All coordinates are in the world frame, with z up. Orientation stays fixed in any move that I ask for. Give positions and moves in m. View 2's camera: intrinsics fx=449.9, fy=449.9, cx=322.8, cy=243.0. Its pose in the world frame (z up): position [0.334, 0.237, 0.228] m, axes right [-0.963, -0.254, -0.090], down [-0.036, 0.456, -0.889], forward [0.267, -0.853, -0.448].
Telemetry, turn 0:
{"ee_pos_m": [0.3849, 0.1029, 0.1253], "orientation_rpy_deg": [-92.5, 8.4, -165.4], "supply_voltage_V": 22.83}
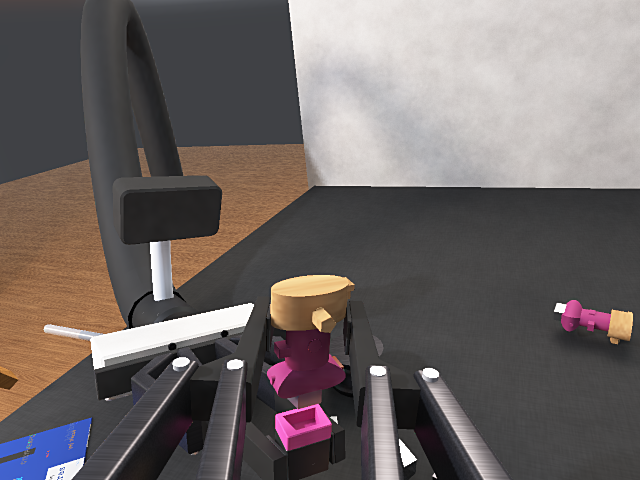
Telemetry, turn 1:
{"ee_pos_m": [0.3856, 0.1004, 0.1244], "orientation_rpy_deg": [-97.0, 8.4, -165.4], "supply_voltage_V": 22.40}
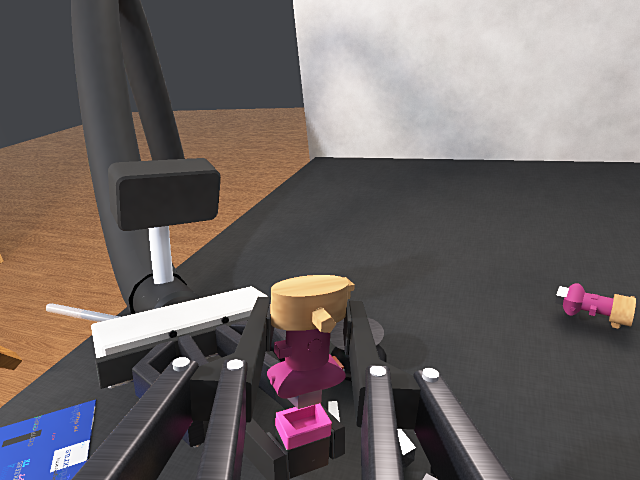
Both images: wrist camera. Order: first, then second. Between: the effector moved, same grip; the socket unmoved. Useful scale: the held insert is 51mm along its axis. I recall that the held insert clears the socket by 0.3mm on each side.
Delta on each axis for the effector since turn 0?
[0.0007, -0.0025, -0.0009]
